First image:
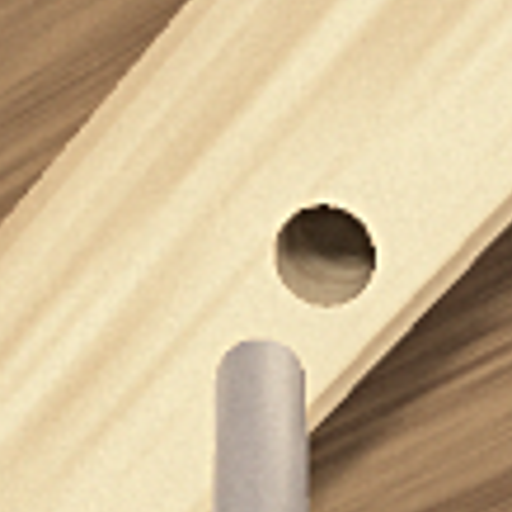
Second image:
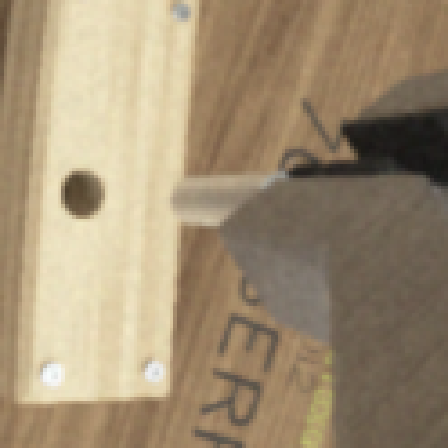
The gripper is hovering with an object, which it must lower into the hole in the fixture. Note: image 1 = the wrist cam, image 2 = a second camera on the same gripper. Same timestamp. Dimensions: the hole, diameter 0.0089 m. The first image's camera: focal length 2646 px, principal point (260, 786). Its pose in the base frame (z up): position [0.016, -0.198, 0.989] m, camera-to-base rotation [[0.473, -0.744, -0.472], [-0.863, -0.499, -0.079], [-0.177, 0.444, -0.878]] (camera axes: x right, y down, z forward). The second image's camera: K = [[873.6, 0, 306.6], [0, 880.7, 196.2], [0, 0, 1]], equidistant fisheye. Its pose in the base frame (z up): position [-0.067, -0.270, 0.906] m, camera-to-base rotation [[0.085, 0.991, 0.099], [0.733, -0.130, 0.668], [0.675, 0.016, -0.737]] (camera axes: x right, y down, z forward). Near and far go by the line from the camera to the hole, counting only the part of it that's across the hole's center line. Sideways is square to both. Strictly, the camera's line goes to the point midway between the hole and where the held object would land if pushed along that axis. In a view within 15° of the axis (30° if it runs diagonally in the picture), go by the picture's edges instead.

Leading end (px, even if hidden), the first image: (260, 375)
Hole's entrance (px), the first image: (324, 256)
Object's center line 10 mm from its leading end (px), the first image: (260, 439)
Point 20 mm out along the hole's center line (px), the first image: (285, 325)
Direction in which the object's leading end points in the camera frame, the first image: [0.00, -0.58, 0.82]
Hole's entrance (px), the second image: (82, 193)
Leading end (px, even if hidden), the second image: (190, 200)
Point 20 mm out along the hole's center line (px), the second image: (141, 195)
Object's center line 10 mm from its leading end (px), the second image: (217, 200)
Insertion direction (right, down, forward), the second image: [-0.68, -0.02, 0.74]
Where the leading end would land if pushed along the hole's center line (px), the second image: (82, 196)
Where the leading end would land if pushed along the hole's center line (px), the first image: (329, 253)
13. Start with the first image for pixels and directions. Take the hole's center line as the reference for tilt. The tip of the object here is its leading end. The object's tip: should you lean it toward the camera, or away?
away
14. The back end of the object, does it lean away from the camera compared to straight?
Yes
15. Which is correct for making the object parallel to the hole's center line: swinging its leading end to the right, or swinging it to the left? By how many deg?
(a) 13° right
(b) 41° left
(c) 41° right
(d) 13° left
a
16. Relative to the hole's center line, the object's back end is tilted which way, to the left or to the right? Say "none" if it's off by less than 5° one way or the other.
Right
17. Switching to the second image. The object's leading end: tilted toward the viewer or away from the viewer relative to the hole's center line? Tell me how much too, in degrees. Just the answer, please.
13° away
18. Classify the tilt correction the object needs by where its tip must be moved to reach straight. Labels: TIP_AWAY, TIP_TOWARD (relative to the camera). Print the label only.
TIP_TOWARD
